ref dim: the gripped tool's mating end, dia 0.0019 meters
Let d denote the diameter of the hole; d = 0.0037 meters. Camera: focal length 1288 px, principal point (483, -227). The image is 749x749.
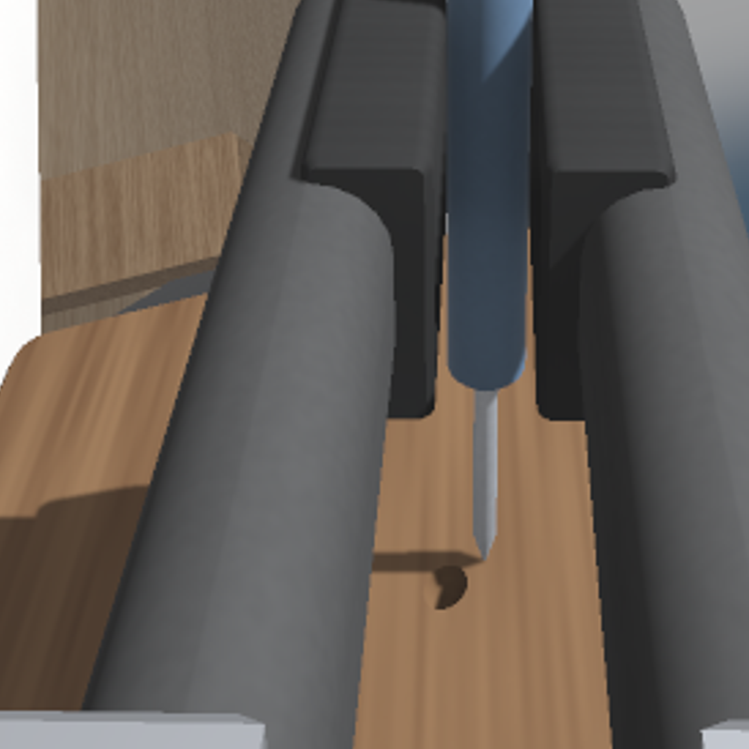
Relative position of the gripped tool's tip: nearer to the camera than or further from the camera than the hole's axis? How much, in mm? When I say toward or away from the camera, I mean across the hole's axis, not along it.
0.4 mm further
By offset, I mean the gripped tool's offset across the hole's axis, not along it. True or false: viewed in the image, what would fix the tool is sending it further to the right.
False
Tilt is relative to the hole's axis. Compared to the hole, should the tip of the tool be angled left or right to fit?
Right.
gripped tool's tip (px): (484, 559)
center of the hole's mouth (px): (445, 587)
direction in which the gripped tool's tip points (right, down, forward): [-0.01, 0.95, 0.31]
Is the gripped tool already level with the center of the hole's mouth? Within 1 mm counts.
yes
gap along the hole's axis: 0.2 mm
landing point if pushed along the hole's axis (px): (485, 560)
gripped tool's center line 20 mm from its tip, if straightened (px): (412, 368)
